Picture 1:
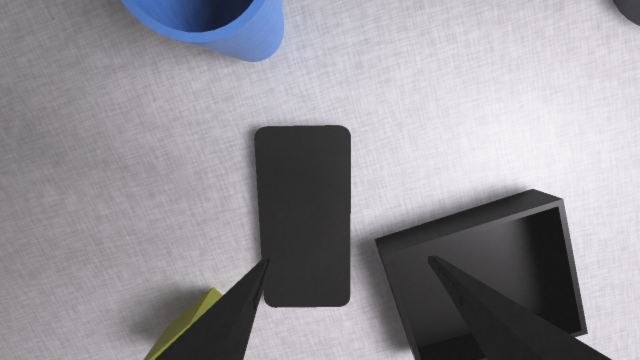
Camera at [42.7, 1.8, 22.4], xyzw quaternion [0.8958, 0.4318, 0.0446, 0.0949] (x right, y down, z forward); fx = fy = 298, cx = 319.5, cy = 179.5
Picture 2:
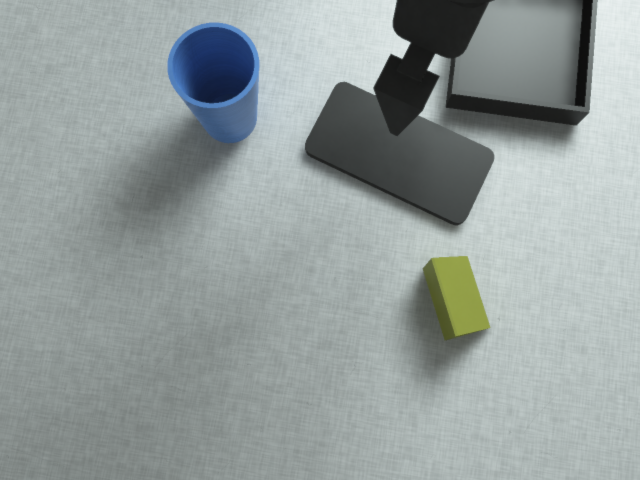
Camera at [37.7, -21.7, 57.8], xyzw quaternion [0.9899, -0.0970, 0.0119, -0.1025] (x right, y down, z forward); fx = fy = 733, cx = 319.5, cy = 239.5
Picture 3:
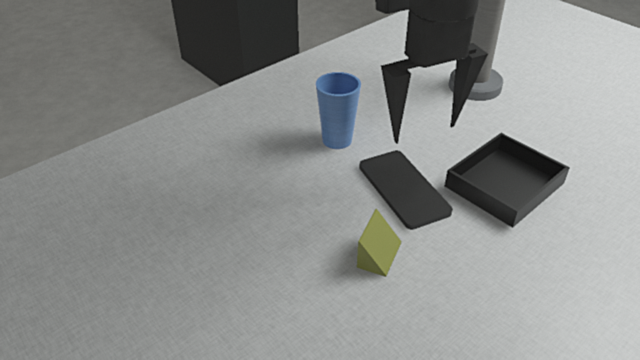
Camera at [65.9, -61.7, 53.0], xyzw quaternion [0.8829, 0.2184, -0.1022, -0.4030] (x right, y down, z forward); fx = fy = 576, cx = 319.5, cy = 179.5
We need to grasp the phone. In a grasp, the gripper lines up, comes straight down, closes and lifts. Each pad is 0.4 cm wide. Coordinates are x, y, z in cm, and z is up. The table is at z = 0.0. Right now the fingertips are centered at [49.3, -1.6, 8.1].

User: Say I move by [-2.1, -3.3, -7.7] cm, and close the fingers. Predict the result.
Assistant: A finger hits the phone on the way in.
